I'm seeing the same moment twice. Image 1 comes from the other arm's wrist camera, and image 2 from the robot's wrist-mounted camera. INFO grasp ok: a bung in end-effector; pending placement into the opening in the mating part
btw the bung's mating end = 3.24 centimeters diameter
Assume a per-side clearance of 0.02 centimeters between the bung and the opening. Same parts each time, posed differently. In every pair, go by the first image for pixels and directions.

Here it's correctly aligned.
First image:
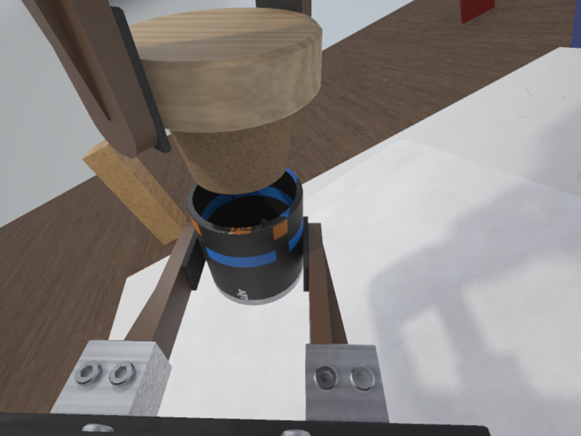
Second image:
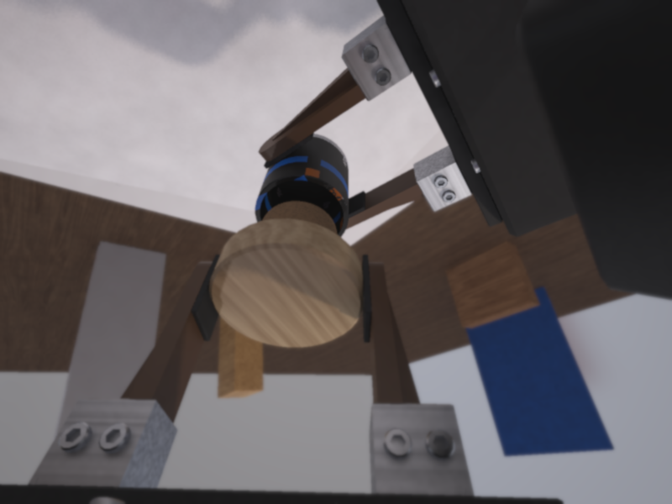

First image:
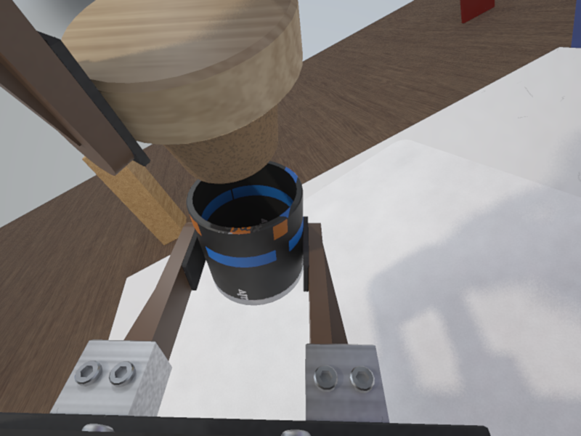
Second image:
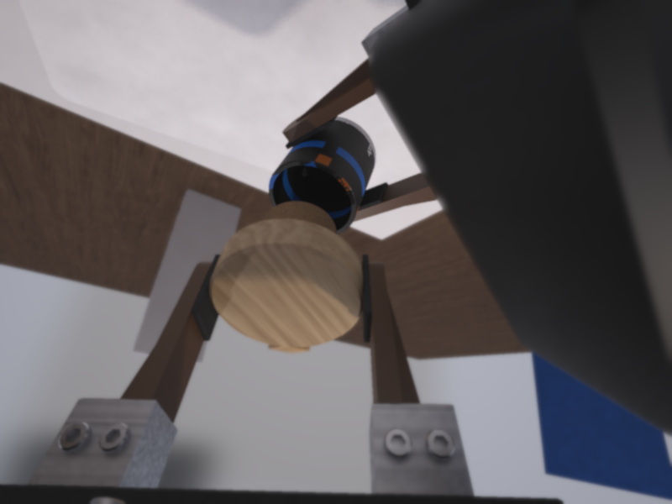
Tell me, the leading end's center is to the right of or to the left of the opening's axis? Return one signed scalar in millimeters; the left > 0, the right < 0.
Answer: 2.0
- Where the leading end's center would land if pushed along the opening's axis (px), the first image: (238, 188)
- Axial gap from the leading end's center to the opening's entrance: 15.9 mm
